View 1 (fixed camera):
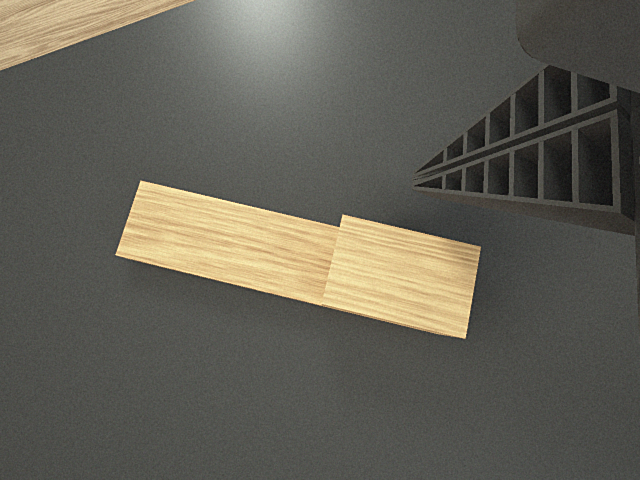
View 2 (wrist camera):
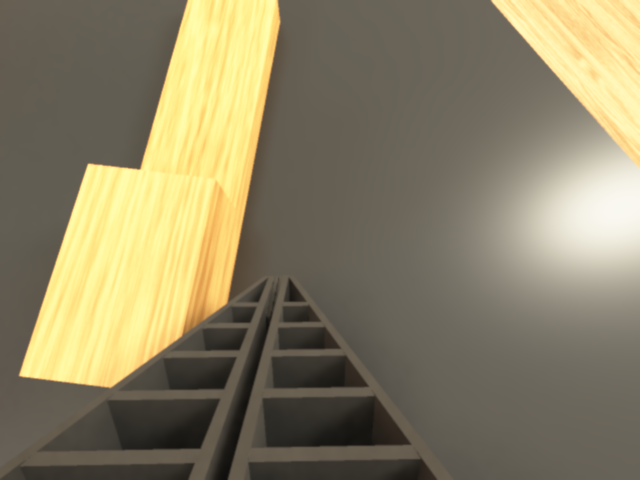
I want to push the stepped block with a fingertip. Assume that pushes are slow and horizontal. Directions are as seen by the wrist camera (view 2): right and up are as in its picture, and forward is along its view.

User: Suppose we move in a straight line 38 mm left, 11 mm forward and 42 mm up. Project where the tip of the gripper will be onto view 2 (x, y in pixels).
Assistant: [166, 161]

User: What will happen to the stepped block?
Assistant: It slides along with almost no turn.
